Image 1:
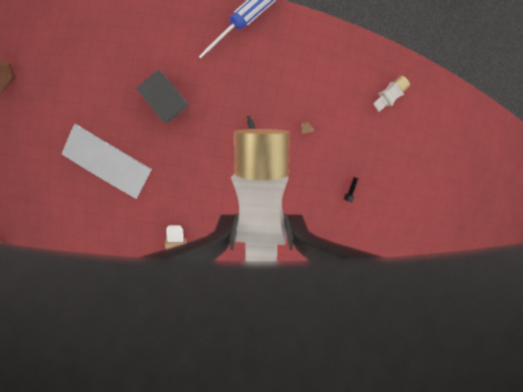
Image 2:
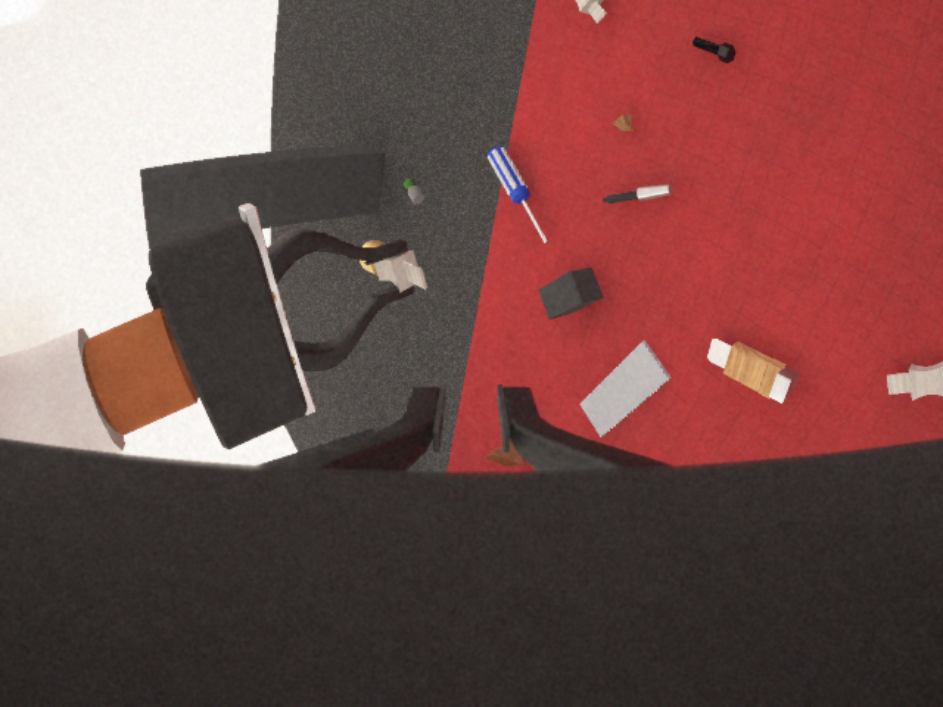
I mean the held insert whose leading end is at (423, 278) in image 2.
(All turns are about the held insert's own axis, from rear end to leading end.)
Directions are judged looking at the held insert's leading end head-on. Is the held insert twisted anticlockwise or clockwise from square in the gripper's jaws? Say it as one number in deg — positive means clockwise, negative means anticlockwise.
-7

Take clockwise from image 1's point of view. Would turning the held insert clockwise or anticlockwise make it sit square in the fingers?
Anticlockwise
